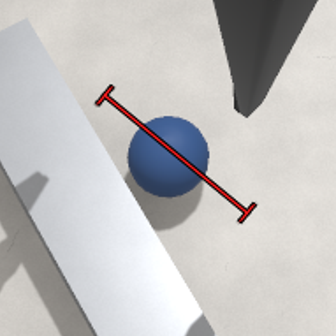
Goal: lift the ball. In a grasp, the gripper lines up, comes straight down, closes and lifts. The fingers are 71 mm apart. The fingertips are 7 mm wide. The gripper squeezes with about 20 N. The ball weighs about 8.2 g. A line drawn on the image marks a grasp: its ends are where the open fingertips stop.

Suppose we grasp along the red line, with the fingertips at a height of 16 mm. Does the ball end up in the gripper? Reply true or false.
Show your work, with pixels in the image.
Open fingertips: (104, 95) and (247, 212)
Way in: clear.
The fingers overlap it by 13 mm from their tips.
Width at the pads: 28 mm
Once gripped, the pads press on it about 10° from head-on.
Weight: about 8.2 g
Center of mass: (168, 156), 2 mm horizontally from the middle of where it's gripped
The pads can hold that.
Answer: true
